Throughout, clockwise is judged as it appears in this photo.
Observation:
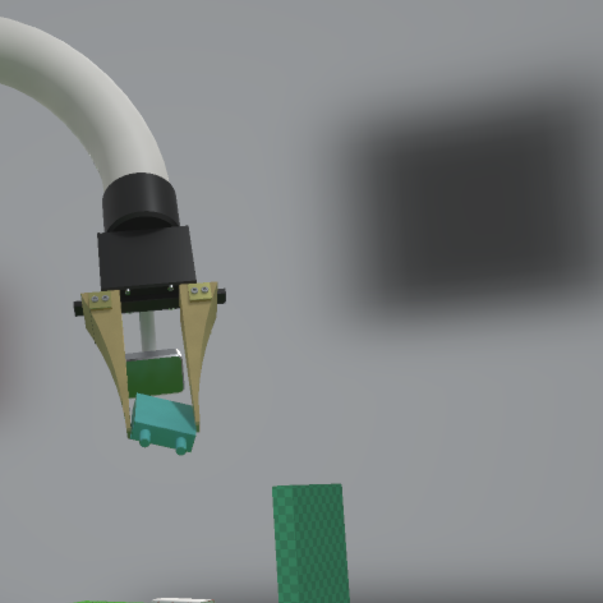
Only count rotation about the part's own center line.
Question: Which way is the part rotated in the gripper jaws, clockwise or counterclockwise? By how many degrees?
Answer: Clockwise, 18°
